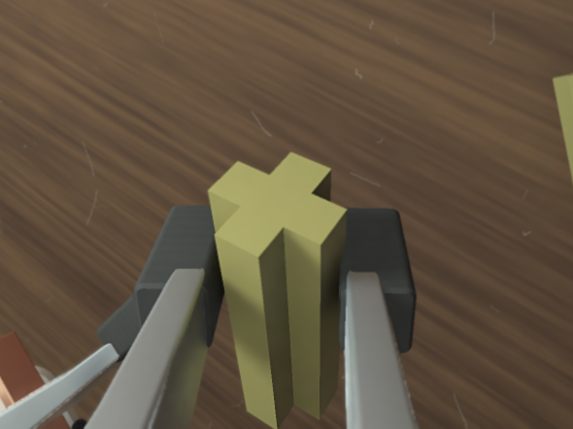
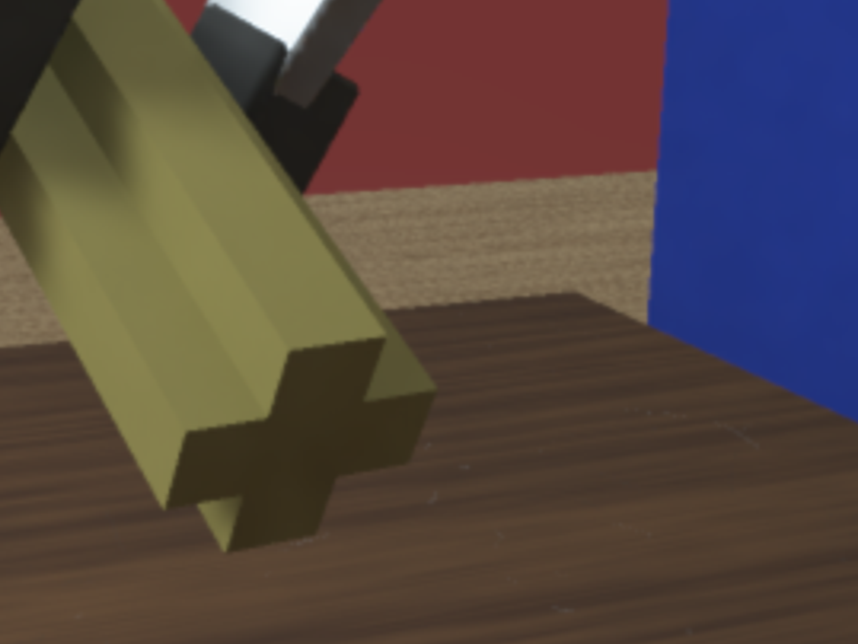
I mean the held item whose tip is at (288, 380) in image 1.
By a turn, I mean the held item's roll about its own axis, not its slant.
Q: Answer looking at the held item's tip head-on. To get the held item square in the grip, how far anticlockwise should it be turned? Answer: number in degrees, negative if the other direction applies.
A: -29.8
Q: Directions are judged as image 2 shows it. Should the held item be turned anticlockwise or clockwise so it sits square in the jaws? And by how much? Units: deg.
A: Clockwise, 29.8 degrees
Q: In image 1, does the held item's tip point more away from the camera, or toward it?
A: Away
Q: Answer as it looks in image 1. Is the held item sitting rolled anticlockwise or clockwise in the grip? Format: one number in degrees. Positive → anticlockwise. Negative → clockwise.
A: -29.8
